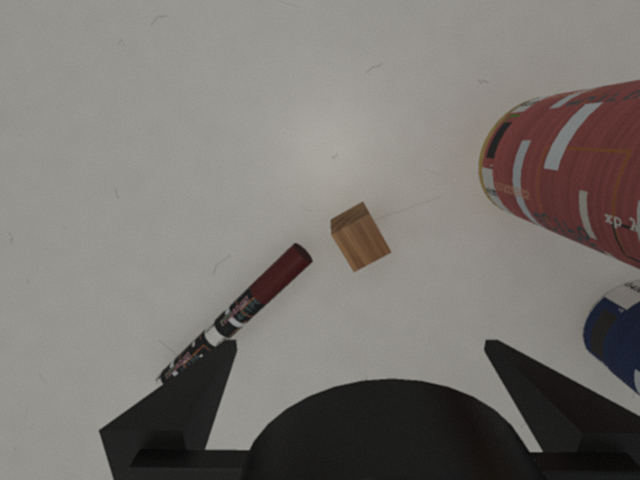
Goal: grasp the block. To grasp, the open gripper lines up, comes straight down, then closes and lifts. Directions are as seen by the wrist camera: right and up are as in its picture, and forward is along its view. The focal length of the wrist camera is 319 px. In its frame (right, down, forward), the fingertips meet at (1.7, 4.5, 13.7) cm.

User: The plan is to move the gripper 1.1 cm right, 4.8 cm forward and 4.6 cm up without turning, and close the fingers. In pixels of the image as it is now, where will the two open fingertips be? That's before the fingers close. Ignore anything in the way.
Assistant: (276, 238) and (460, 236)

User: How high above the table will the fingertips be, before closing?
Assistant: 1.3 cm

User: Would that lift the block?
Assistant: Yes

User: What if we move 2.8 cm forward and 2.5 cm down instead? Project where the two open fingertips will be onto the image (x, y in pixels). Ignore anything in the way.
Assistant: (250, 375) and (456, 375)

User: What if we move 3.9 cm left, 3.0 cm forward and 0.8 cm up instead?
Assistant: (177, 311) and (379, 310)

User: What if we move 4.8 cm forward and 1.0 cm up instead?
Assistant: (258, 299) and (441, 299)

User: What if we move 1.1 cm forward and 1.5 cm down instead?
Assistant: (243, 369) and (472, 370)

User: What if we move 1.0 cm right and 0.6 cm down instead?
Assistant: (260, 357) and (508, 357)

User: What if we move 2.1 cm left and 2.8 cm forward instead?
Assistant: (209, 327) and (415, 327)

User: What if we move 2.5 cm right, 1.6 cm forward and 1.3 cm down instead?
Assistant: (296, 359) and (519, 360)

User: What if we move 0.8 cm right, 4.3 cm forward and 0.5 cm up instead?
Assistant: (271, 311) and (459, 311)
